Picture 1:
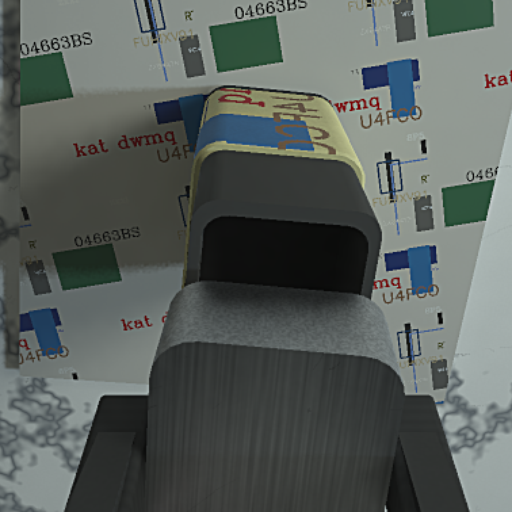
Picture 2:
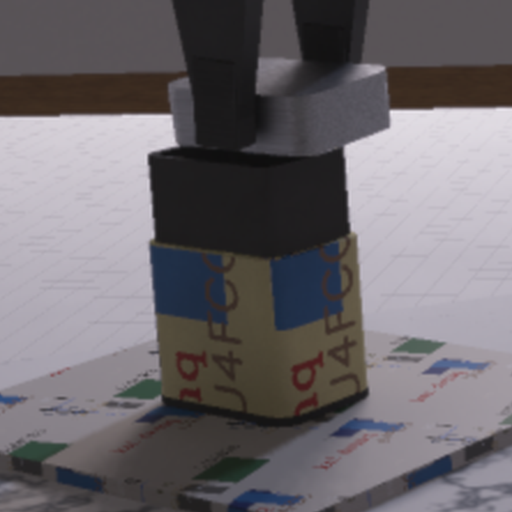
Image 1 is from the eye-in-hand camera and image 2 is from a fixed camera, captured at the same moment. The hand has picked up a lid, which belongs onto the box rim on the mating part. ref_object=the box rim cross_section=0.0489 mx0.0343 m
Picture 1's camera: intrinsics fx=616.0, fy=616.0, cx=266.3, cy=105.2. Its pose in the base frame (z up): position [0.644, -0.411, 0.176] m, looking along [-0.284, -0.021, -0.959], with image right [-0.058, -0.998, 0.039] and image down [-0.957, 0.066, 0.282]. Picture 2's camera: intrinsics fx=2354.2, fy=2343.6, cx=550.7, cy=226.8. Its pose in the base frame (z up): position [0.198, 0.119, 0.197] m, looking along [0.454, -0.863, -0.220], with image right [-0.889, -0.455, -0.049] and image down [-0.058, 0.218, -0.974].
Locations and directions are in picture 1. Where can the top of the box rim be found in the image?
(274, 325)
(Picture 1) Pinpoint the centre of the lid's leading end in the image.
(268, 411)
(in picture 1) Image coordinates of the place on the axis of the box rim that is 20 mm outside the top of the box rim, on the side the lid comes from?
(281, 405)
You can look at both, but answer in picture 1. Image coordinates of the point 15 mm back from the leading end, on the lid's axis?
(266, 482)
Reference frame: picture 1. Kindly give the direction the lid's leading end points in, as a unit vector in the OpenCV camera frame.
[0.02, -0.28, 0.96]
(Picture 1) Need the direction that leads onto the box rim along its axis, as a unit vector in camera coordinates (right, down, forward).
[-0.04, -0.28, 0.96]
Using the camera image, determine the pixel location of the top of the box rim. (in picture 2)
(245, 150)
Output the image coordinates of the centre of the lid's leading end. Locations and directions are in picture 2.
(283, 134)
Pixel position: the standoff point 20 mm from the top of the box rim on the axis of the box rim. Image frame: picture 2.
(240, 79)
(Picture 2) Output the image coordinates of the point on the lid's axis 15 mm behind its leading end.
(276, 81)
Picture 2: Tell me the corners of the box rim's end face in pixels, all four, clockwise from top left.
(139, 154), (226, 133), (352, 145), (266, 168)
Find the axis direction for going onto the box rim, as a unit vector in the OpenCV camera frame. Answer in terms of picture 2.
[0.05, 0.97, 0.22]
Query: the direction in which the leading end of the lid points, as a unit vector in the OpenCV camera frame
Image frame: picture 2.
[0.08, 0.96, 0.27]
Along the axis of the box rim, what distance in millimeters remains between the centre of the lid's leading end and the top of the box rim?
6 mm
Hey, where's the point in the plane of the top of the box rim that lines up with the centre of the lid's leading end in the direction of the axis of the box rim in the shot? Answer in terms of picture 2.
(284, 154)
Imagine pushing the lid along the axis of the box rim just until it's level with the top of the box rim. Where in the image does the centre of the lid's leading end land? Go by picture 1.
(266, 390)
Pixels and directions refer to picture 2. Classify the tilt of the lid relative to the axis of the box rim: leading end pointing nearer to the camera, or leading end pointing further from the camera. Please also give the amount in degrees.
Further, 3 degrees
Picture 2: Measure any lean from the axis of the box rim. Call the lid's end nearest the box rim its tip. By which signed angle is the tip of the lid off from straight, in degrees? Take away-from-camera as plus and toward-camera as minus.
+3°
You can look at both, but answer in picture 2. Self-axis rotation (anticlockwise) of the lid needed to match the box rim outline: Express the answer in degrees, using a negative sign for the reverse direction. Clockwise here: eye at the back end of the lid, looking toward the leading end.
-2
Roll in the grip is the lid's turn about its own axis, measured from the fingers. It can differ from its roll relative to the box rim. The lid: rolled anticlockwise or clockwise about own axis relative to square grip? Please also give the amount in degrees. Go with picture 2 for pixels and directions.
Clockwise, 5 degrees
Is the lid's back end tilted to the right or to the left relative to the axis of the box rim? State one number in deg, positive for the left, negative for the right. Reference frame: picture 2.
2
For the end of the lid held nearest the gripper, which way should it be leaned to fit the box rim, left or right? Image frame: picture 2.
right
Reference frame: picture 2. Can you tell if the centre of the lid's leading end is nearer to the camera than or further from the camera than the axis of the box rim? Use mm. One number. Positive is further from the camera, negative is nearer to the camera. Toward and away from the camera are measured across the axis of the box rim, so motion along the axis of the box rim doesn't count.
-10
